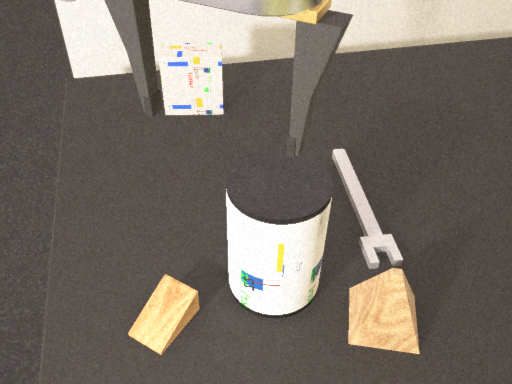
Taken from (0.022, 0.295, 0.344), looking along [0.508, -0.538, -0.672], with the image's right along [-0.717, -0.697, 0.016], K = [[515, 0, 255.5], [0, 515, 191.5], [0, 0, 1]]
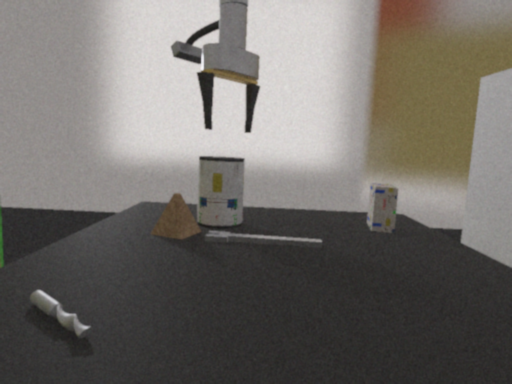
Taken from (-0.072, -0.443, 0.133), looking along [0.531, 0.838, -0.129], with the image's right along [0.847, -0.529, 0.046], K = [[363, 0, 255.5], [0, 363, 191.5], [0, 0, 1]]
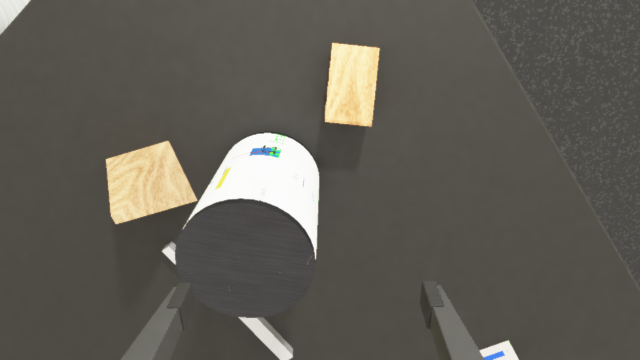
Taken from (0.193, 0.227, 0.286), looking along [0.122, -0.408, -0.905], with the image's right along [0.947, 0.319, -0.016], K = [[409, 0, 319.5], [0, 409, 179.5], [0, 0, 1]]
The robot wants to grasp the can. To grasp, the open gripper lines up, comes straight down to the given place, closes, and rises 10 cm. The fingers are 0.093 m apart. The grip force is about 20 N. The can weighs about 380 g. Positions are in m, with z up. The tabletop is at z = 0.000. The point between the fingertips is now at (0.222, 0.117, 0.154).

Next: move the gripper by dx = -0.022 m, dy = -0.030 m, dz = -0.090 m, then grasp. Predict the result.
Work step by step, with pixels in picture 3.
Open fingertips: (191, 224) and (338, 222)
Their height above the table: 0.064 m
Way in: clear.
The fingers overlap it by 0.046 m from their tips.
Width at the pads: 0.073 m
Once gripped, the pads press on it head-on.
Weight: about 380 g
Center of mass: (260, 212), 0.003 m horizontally from the middle of where it's gripped
The pads can hold that.
Answer: It's held firmly, and lifts cleanly.
